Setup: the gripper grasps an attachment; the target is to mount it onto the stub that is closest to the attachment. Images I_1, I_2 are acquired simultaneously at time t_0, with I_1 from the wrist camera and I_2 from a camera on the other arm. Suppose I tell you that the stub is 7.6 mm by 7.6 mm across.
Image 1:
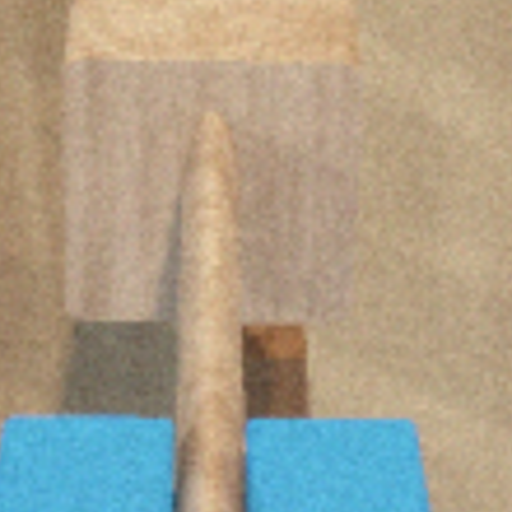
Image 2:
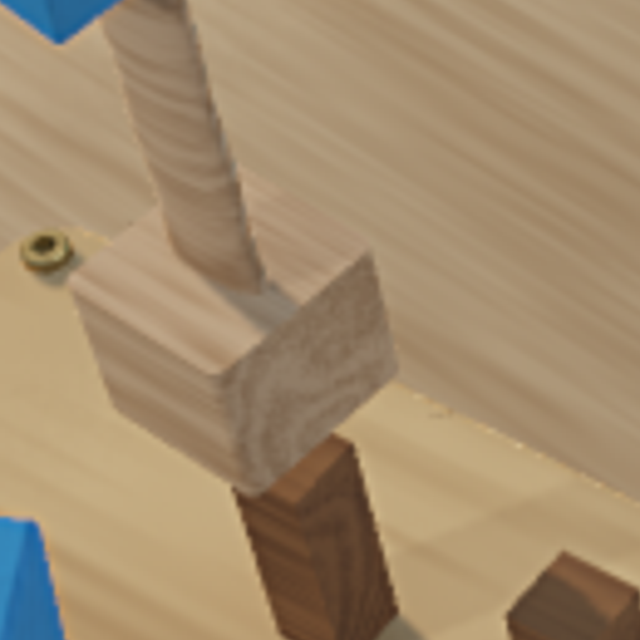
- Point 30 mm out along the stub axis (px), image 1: (234, 250)
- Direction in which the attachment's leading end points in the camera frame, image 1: [-0.02, -0.53, 0.85]
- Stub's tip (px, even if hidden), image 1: (230, 26)
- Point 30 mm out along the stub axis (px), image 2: (210, 187)
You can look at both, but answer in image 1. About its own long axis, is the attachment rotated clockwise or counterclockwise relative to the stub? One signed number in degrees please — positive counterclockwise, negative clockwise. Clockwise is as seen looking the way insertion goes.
-4.6
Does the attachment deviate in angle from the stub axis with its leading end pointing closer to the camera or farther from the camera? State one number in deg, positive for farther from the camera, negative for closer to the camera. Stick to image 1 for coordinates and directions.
0.0
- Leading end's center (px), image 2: (256, 388)
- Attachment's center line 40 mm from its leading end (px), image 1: (210, 439)
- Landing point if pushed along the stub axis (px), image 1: (211, 27)
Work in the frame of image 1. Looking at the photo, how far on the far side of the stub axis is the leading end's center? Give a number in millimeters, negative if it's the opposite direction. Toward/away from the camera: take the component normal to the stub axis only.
+0.1
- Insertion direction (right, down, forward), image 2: [0.07, 0.64, 0.77]
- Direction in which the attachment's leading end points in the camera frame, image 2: [0.07, 0.64, 0.77]
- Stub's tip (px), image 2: (289, 454)
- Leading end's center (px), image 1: (211, 89)
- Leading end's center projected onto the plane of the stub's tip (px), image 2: (279, 464)
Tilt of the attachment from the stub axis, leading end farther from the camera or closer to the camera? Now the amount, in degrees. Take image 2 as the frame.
Farther, 0.1°
